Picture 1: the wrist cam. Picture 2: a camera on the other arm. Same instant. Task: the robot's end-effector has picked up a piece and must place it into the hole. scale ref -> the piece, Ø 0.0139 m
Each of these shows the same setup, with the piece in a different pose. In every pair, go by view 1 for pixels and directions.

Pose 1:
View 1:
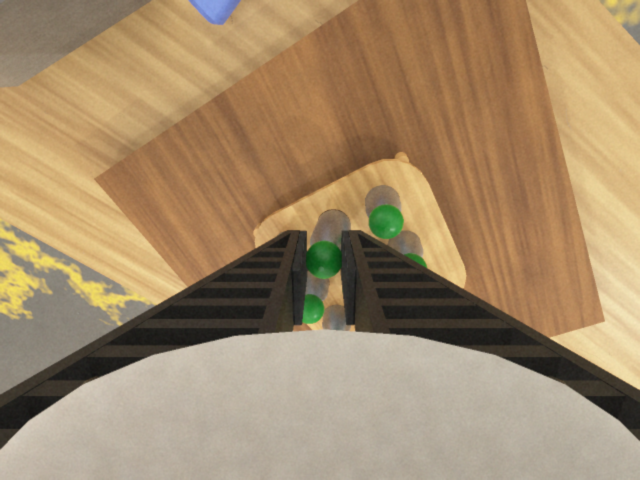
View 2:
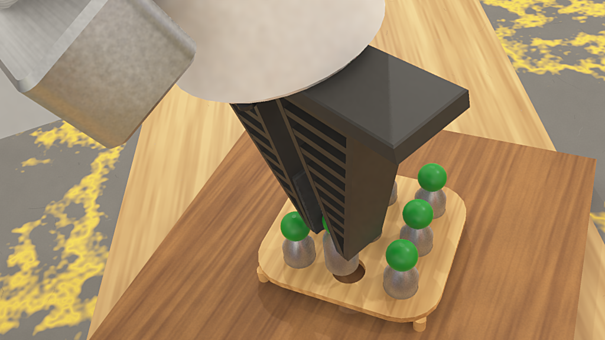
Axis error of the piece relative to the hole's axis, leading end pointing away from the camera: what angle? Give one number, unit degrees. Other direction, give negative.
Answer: 2
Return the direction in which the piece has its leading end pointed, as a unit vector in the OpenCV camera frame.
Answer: [0.14, -0.43, 0.89]
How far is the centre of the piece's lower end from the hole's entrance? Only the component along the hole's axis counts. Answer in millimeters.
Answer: 7.2 mm

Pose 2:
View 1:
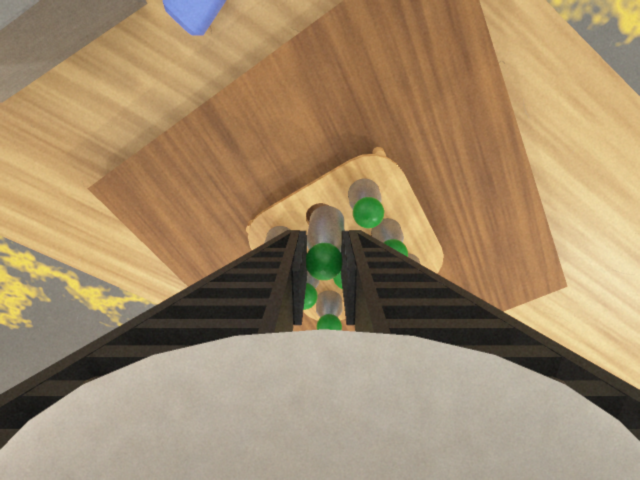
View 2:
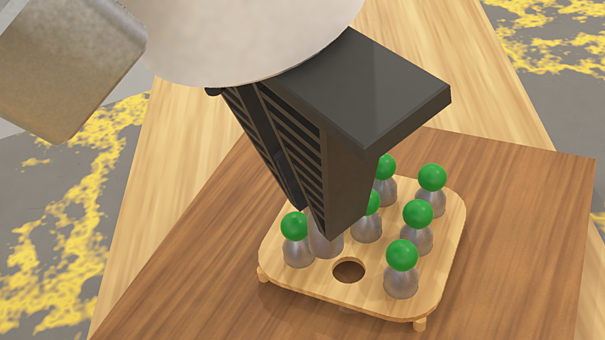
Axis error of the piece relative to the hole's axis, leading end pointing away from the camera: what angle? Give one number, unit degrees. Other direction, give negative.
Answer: -1
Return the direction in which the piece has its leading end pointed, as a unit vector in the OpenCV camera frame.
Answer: [0.04, -0.52, 0.85]
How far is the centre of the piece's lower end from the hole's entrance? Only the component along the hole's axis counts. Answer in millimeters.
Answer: 19.2 mm

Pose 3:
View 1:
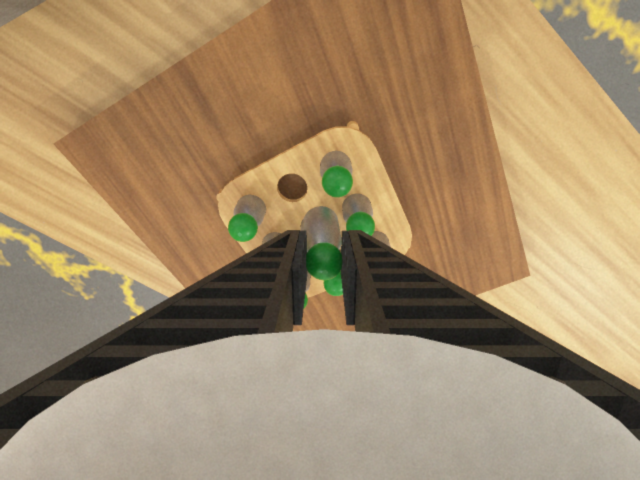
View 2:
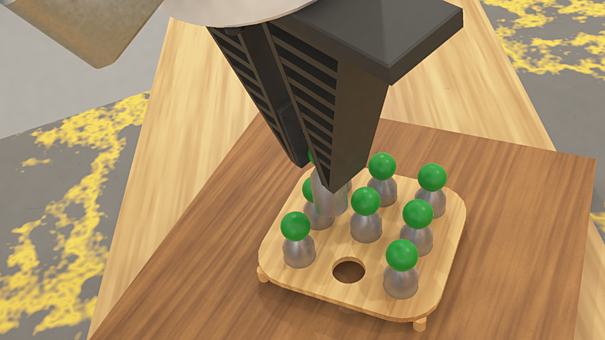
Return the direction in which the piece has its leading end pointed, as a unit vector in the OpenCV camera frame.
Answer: [-0.05, -0.51, 0.86]
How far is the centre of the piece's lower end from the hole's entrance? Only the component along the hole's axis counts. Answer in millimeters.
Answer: 26.0 mm

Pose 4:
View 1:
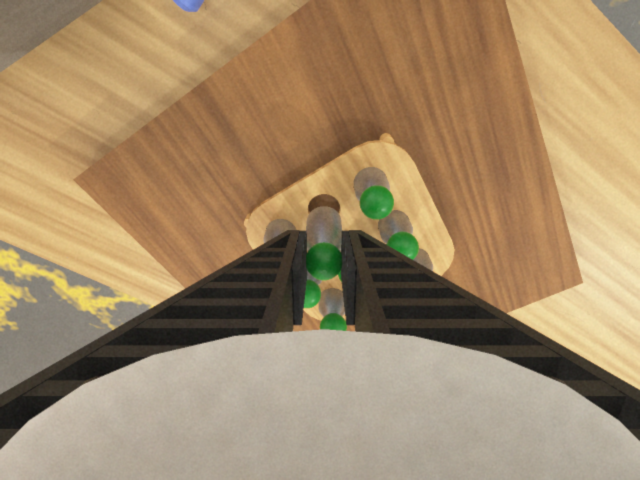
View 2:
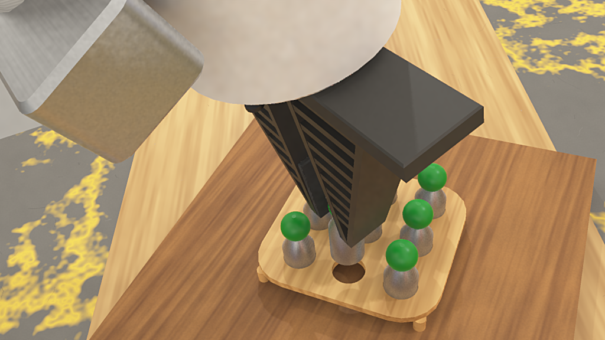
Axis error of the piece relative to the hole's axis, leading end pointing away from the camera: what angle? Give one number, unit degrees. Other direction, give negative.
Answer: 0
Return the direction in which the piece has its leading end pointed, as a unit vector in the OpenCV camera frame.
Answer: [0.00, -0.50, 0.86]
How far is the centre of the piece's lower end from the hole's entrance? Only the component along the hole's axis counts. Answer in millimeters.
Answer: 11.7 mm
